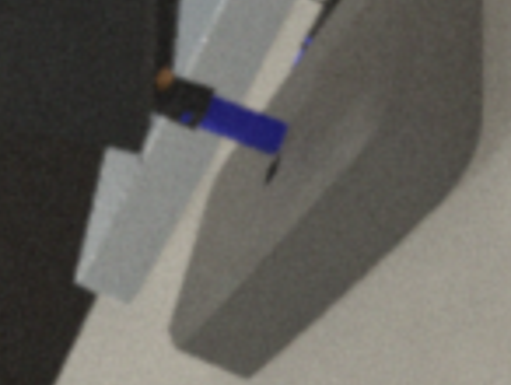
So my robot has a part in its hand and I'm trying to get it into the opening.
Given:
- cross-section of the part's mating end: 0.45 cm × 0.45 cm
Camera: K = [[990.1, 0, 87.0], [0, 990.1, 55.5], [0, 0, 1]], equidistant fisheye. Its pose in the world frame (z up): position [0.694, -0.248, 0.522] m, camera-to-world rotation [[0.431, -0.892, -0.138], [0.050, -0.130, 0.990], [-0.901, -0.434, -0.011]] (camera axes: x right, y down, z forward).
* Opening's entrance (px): [272, 170]
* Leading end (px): [281, 140]
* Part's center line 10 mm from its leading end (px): [222, 117]
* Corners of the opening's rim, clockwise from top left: [282, 150], [276, 173], [262, 191], [267, 168]
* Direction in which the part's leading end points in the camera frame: [0.93, 0.36, -0.04]
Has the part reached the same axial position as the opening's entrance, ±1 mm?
Yes
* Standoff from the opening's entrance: 0.4 mm
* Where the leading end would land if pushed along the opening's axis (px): [283, 141]
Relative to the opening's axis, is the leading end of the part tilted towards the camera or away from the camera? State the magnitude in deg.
Hard to tell from this view: probably between 11° towards and 18° away. I'd look again from closer, or from another side.
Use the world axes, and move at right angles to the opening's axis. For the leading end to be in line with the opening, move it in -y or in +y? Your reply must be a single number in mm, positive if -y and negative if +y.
2.5
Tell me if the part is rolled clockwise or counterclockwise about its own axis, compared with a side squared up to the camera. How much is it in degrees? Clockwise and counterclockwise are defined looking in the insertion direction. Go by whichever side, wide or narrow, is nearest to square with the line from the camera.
Hard to tell from this view: probably between 22° clockwise and 35° counterclockwise. A closer look or another angle would help.
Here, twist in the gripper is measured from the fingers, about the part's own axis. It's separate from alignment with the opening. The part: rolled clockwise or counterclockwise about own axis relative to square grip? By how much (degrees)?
Hard to tell from this view: somewhere between 45° clockwise and 12° counterclockwise. I'd look again from closer, or from another side.
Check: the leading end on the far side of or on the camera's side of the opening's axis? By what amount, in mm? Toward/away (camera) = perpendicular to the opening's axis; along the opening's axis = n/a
Unclear from this view: somewhere between 2.0 mm to the camera's side and 9.0 mm to the far side. A closer look or another angle would help.
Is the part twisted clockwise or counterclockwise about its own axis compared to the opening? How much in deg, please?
Unclear from this view: probably between 34° clockwise and 23° counterclockwise. I'd look again from closer, or from another side.
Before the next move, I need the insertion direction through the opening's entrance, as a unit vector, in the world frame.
[0.00, 0.00, -1.00]
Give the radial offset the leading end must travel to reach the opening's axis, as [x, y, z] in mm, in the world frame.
[-4.5, -2.5, 0.0]
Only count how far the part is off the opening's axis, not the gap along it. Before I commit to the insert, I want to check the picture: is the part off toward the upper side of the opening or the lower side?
It's off toward the upper side in the picture.
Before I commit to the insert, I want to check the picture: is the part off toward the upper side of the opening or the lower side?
It's off toward the upper side in the picture.
